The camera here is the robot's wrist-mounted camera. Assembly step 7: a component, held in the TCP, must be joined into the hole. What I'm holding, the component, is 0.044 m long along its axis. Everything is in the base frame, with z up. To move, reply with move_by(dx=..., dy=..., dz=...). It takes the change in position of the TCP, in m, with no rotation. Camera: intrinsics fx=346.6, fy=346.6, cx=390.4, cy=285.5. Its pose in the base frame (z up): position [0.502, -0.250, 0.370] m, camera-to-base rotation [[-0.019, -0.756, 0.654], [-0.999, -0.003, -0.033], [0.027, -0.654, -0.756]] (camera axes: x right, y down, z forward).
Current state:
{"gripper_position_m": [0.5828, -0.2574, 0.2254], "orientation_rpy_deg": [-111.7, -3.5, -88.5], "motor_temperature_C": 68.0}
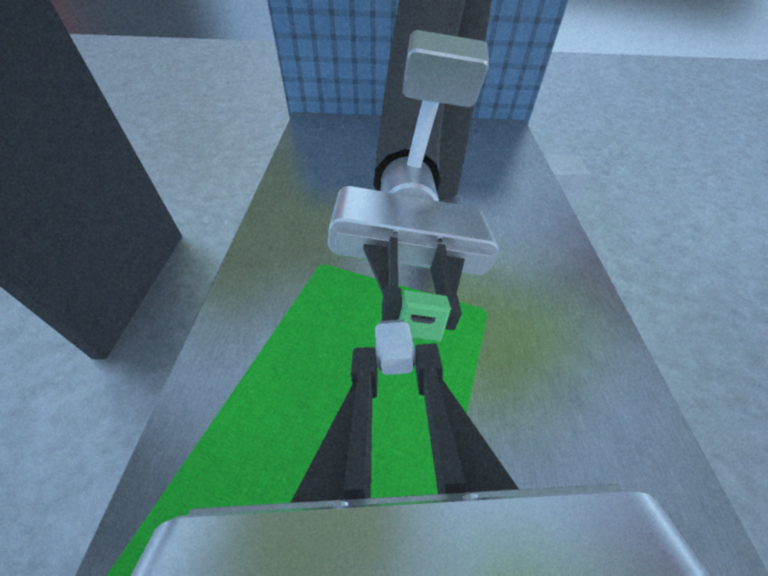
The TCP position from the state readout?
[0.5828, -0.2574, 0.2254]
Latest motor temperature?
68.0 C
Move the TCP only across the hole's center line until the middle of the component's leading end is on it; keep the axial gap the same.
move_by(dx=0.0002, dy=-0.0178, dz=0.0004)
